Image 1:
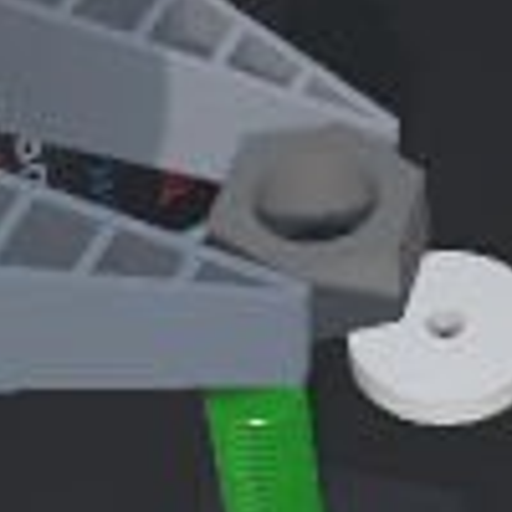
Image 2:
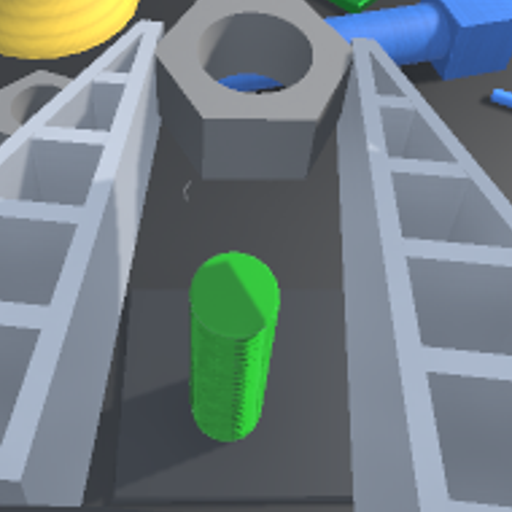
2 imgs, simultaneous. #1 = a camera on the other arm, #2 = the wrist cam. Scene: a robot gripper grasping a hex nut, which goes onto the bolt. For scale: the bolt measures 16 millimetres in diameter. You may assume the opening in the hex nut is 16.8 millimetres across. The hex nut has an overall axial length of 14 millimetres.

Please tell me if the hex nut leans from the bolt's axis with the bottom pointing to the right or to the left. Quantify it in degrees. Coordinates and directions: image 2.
0°
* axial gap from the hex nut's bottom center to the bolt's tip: 30.6 mm
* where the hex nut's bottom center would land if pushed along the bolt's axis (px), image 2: (240, 220)
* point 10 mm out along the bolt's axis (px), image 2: (237, 261)
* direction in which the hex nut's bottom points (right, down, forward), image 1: [0.09, 0.63, 0.77]
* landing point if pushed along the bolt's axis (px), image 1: (339, 407)
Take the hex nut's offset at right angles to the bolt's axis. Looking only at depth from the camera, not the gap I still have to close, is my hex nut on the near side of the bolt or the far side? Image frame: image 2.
It's on the far side.
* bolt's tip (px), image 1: (253, 383)
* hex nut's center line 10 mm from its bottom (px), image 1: (318, 216)
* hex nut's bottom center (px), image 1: (324, 267)
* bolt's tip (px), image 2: (234, 291)
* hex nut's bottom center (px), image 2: (249, 112)
